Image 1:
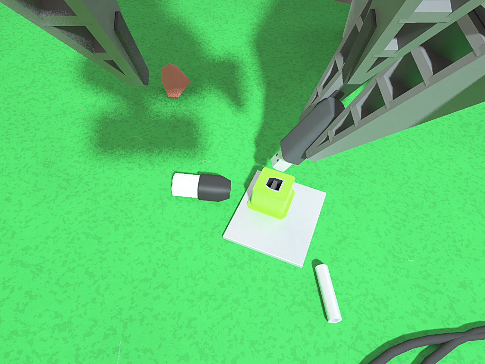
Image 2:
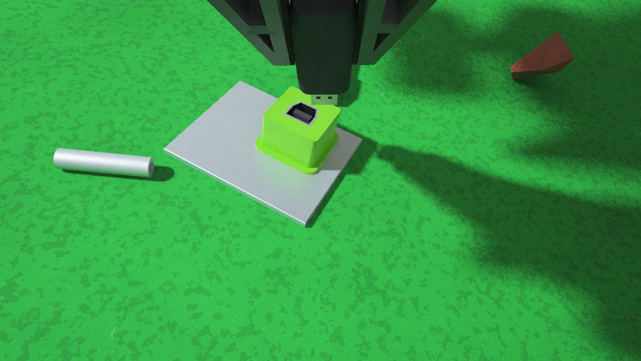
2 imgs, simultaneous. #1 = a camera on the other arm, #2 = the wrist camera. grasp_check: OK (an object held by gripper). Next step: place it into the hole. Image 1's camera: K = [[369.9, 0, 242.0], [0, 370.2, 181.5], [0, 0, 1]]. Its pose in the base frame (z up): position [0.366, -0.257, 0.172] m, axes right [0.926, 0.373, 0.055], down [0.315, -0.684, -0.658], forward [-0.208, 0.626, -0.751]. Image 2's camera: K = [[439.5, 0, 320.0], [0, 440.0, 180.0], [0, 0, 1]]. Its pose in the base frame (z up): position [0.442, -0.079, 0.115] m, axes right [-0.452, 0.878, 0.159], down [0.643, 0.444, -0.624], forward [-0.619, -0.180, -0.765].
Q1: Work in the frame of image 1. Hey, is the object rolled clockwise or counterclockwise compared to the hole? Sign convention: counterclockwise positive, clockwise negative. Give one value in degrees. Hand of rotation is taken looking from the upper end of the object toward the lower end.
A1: 29
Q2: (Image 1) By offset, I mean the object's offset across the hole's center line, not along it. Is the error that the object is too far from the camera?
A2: Yes
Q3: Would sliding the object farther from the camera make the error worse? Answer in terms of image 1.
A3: Yes
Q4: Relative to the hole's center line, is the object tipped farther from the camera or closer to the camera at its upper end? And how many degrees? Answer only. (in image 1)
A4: 2° closer
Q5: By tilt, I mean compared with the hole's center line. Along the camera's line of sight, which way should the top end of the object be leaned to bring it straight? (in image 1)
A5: Away from the camera
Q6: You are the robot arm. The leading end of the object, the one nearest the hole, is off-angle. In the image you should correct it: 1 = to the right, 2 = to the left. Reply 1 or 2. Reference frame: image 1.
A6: 1
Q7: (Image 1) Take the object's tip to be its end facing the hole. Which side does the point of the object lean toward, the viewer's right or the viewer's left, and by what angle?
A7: The viewer's left, 27°
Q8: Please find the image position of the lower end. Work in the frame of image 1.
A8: (276,164)
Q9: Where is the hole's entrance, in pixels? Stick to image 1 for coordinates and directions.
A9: (274,183)
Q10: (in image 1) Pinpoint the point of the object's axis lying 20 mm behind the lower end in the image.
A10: (298,144)
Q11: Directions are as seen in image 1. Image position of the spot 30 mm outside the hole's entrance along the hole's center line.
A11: (281,144)
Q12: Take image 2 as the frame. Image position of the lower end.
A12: (324,94)
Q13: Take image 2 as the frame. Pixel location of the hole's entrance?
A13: (303,112)
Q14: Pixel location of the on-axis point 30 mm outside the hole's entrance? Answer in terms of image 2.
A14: (316,32)
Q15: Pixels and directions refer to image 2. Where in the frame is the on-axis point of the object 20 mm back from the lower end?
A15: (323,63)
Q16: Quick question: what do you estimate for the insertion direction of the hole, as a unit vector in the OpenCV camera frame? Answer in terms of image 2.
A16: [-0.16, 0.62, 0.76]
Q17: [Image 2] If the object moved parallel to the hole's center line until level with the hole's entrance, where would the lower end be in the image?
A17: (319,116)
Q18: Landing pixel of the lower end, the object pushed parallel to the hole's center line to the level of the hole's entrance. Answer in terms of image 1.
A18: (274,176)
